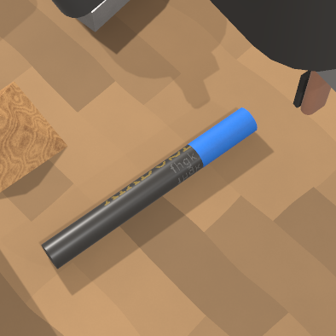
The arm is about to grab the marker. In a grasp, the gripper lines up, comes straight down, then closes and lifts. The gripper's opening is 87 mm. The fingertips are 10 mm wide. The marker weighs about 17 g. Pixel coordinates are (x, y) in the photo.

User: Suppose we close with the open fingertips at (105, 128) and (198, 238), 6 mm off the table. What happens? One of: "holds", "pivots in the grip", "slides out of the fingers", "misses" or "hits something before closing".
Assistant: holds
